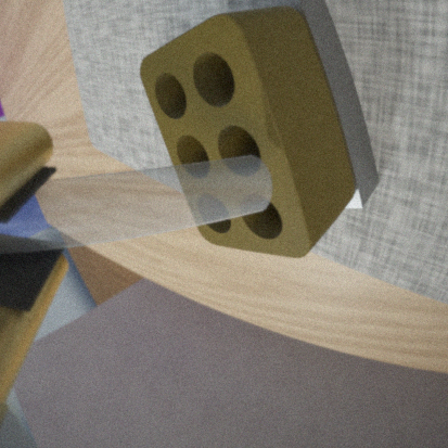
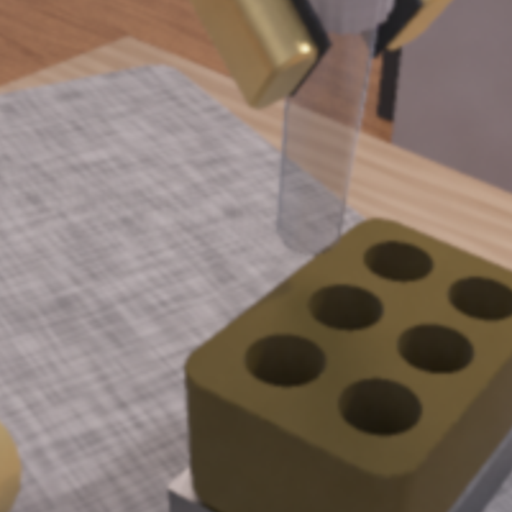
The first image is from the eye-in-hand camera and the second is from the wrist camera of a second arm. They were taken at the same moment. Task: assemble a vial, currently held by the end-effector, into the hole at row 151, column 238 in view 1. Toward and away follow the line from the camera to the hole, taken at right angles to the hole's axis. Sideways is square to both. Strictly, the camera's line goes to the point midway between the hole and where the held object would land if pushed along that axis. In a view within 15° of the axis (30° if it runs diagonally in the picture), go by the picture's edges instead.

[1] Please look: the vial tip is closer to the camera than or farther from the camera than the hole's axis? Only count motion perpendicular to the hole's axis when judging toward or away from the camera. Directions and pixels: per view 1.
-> Closer
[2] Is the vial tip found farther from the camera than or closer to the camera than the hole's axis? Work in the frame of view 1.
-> Closer
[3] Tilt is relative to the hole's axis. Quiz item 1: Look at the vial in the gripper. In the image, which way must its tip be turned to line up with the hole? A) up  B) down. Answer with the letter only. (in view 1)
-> A
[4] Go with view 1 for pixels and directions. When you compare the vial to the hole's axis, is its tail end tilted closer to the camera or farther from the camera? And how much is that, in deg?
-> Farther, 7°
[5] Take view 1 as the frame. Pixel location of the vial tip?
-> (256, 182)
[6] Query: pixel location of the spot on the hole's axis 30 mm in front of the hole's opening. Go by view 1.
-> (175, 188)
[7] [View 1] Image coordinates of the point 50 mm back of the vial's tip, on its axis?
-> (86, 210)
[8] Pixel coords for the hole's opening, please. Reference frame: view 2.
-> (346, 306)
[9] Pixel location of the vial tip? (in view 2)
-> (308, 229)
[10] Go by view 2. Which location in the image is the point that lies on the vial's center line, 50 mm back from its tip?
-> (325, 90)
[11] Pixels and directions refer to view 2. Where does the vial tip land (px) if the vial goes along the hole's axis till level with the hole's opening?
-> (306, 271)
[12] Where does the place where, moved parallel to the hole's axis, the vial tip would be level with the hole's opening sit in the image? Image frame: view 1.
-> (280, 165)
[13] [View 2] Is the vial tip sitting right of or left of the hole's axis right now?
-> Left
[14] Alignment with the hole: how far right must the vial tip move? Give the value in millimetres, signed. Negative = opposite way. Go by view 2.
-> 11.1
